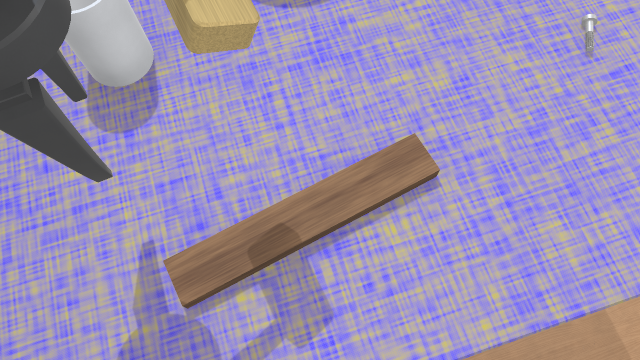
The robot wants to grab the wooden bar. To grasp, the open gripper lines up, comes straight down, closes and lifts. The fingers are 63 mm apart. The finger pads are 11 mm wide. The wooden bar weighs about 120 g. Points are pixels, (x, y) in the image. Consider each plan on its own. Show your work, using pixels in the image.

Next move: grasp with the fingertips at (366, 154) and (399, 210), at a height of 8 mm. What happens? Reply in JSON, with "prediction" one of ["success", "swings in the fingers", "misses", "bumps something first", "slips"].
Way in: clear.
The fingers overlap it by 9 mm from their tips.
Width at the pads: 43 mm
Once gripped, the pads press on it head-on.
Weight: about 120 g
Center of mass: (306, 216), 79 mm horizontally from the middle of where it's gripped
The pads can hold that.
Answer: {"prediction": "success"}

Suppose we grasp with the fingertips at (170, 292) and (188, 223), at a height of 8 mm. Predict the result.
Way in: clear.
The fingers overlap it by 10 mm from their tips.
They meet a corner or a slope.
That's too steep for friction to hold.
Answer: It slips out as the fingers close.
